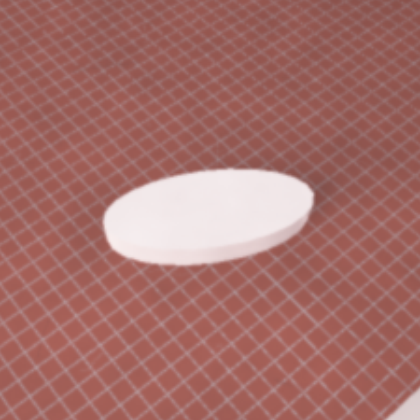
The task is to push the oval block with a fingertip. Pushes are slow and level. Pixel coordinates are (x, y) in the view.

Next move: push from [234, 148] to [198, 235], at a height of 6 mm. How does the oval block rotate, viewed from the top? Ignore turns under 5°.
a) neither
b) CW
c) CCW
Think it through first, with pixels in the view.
In the view, it goes mostly down.
The center of mass is at [209, 216].
The push's line passes through the center of mass.
Pushing down, through the center of mass, slides it with almost no turn.
Answer: a
